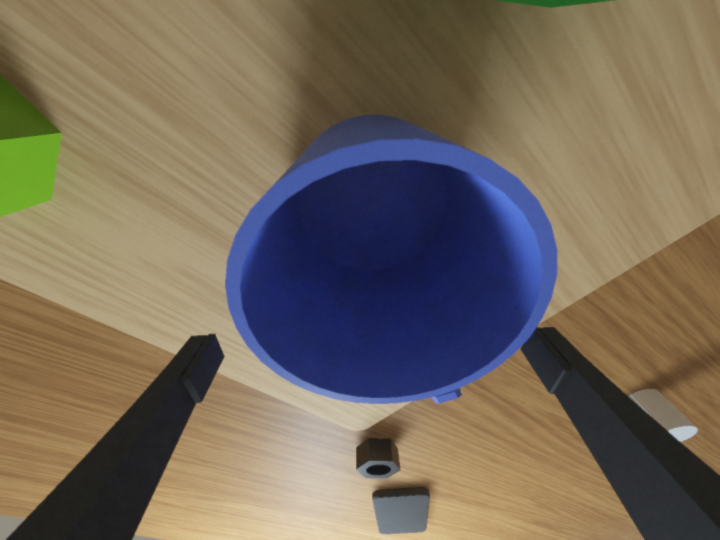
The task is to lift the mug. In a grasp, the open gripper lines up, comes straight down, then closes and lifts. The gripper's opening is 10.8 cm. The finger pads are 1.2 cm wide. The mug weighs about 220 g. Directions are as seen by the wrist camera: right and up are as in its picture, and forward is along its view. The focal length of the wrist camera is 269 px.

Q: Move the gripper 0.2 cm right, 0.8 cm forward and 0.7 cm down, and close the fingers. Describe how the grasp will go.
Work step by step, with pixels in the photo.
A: Open fingertips: (236, 356) and (517, 350)
Their height above the table: 6.7 cm
Way in: clear.
The fingers overlap it by 1.7 cm from their tips.
Width at the pads: 5.3 cm
Once gripped, the pads press on it head-on.
Weight: about 220 g
Center of mass: (382, 245), 3.1 cm horizontally from the middle of where it's gripped
The pads can hold that.
Answer: It's held firmly, and lifts cleanly.

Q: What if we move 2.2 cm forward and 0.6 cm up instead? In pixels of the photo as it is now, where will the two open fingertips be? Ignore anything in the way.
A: (247, 316) and (493, 310)

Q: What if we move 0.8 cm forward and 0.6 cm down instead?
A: (231, 353) and (512, 347)

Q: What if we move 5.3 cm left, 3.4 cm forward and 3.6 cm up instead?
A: (147, 249) and (372, 245)

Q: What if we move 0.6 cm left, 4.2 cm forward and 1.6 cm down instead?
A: (252, 353) and (463, 348)

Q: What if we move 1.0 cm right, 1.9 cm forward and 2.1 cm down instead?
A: (267, 382) and (521, 376)

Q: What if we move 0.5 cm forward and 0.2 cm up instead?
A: (227, 336) and (516, 329)

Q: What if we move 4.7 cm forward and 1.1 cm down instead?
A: (266, 339) and (470, 335)

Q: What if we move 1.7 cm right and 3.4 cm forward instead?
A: (292, 324) and (516, 319)
